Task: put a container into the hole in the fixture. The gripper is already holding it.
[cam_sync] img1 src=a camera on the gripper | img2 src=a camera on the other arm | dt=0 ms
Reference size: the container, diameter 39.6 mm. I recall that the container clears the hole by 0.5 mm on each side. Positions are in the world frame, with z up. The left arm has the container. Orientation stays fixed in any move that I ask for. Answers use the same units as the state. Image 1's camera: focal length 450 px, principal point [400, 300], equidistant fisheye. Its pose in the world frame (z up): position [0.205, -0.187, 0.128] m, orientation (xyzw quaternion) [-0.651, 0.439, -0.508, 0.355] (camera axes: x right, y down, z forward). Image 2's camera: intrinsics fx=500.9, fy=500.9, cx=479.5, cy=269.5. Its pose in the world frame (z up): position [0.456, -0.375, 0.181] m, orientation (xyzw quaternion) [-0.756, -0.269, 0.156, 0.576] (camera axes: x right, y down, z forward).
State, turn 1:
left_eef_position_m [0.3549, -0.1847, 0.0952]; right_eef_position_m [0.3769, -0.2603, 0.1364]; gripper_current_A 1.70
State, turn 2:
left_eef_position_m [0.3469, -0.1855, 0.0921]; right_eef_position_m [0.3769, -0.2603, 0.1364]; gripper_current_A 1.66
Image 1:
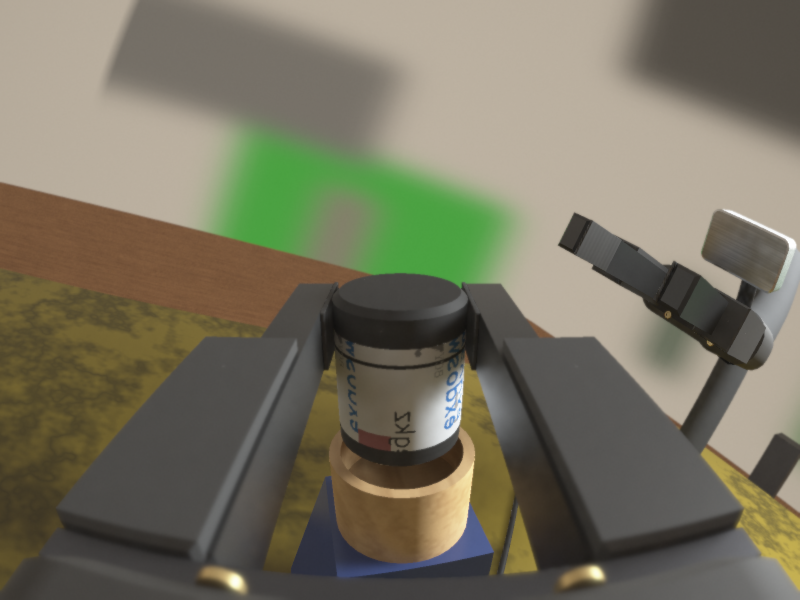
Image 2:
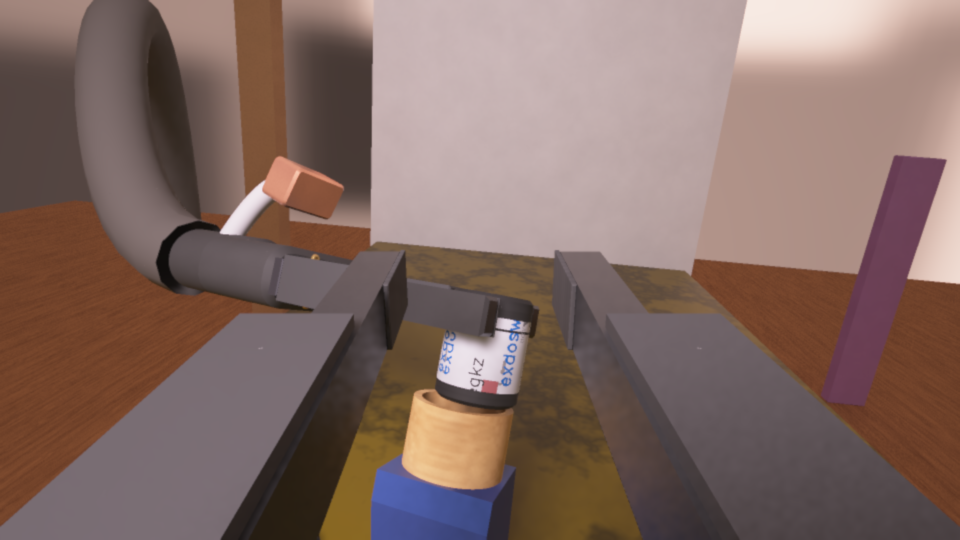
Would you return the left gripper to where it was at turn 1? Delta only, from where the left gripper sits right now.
[0.0080, 0.0008, 0.0031]
